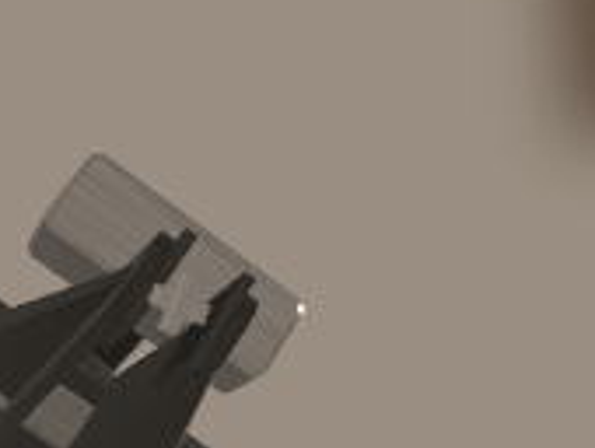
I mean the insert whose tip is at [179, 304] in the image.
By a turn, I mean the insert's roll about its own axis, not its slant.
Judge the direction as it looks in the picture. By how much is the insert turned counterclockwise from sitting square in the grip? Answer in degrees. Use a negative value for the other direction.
13
